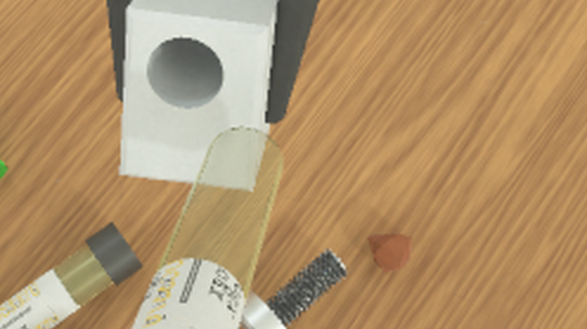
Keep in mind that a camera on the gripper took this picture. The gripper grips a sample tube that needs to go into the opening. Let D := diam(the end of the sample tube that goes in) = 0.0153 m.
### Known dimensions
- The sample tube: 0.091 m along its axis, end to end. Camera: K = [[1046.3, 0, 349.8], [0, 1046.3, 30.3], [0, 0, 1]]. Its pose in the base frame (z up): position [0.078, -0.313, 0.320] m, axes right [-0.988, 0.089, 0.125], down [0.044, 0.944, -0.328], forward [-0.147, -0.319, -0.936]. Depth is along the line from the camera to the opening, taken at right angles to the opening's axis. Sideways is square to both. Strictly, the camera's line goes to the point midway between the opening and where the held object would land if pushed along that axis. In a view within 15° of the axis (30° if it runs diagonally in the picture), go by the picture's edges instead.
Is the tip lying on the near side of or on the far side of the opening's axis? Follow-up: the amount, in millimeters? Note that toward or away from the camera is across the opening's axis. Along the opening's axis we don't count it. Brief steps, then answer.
Tip at [245, 158], opening at [185, 73]
Gap along the axis ≈ 11.0 mm
Pushed straight in, it lands at [253, 134]
Its miss has a component of 33.5 px to the far side
Scale that way ≈ 4.35 px/mm
Offset = 33.5 / 4.35 = 7.7 mm
Answer: far side, 7.7 mm

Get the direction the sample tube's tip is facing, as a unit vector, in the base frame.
[-0.23, -0.65, -0.73]

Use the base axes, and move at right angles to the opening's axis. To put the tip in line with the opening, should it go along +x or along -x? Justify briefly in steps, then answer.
Move right ≈ -17.5 mm, along [-0.92, 0.39, -0.09]
Move to the far side ≈ -7.7 mm, along [0.35, 0.67, -0.65]
x: -17.5 × -0.92 + -7.7 × 0.35 = 13.4 mm
Answer: +x

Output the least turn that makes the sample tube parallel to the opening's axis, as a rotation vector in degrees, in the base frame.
[2, -2, 1]

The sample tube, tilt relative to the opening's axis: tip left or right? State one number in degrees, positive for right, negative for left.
1

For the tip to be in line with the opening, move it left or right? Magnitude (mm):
left, 17.5 mm

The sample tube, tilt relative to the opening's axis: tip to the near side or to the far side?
near side

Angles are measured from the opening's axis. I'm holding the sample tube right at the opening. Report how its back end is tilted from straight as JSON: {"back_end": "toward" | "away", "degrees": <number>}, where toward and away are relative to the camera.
{"back_end": "away", "degrees": 2}

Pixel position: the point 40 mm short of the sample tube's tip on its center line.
[203, 280]
